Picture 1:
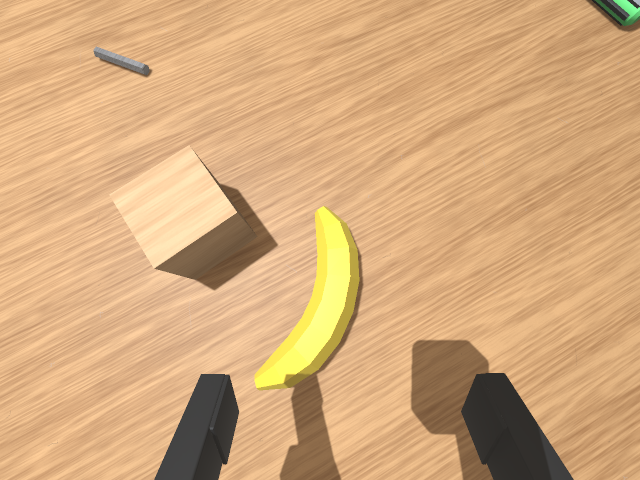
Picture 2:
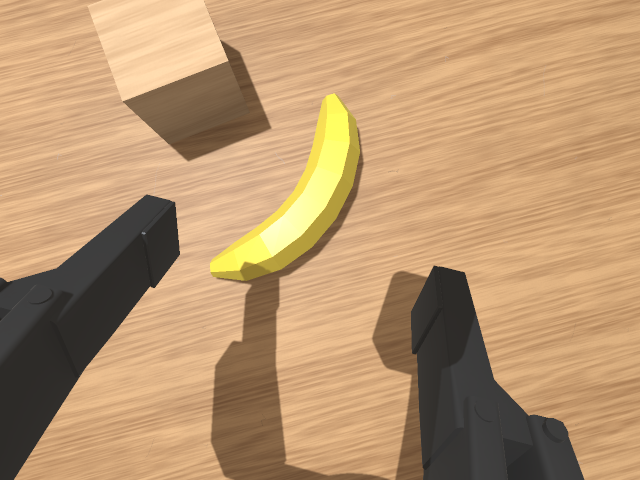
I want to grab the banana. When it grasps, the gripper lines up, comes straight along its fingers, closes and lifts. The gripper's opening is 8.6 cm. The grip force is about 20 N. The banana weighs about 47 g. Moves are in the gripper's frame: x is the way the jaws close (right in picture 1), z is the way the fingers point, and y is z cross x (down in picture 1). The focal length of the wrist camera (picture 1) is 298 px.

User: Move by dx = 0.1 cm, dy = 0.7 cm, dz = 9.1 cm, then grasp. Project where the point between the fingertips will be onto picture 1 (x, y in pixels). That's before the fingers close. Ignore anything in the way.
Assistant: (339, 264)

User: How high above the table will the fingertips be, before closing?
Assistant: 1.4 cm

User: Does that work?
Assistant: Yes.

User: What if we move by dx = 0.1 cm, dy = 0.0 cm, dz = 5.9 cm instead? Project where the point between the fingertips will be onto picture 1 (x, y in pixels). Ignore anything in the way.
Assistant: (342, 288)

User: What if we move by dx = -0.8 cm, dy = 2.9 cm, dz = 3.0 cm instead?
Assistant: (328, 370)
